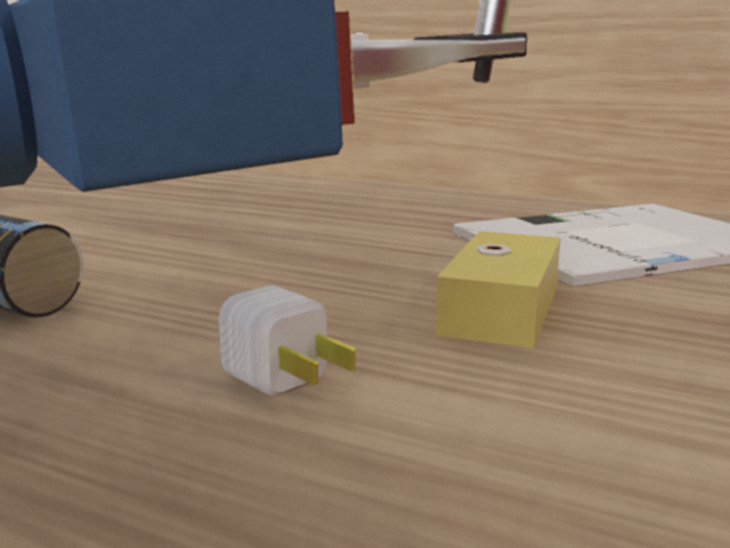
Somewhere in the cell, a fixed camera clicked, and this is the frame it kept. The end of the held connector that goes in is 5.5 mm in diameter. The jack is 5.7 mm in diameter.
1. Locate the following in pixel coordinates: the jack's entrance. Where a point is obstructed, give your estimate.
[494, 248]
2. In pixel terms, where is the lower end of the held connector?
[480, 82]
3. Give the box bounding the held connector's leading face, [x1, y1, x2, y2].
[474, 81, 486, 83]
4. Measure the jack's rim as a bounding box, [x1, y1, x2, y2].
[486, 245, 502, 250]
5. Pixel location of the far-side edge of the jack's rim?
[494, 246]
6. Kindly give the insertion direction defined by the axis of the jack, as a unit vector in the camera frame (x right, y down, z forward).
[0.00, 0.96, 0.29]
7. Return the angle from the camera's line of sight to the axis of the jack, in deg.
75
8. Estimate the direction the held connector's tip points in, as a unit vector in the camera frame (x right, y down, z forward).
[-0.16, 0.97, 0.19]
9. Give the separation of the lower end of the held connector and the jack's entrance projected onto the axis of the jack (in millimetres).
59
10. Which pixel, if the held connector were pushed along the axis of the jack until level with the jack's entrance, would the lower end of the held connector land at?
[472, 265]
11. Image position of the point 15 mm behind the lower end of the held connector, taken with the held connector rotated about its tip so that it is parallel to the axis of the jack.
[482, 31]
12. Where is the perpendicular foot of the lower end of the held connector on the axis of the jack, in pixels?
[502, 79]
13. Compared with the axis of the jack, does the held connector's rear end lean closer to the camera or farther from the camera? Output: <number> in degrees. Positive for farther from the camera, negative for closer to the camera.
7
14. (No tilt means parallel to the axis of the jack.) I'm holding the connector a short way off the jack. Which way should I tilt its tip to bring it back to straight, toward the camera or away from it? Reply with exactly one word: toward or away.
away
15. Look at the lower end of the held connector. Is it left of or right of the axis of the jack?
left
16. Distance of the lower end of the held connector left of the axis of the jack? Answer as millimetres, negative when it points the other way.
7
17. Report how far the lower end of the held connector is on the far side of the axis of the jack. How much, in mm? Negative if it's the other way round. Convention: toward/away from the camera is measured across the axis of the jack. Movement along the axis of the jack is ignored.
-24
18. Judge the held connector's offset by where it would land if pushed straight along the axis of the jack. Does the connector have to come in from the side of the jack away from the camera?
No
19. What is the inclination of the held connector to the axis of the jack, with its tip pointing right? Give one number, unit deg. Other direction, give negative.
-8
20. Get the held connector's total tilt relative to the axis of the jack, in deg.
10
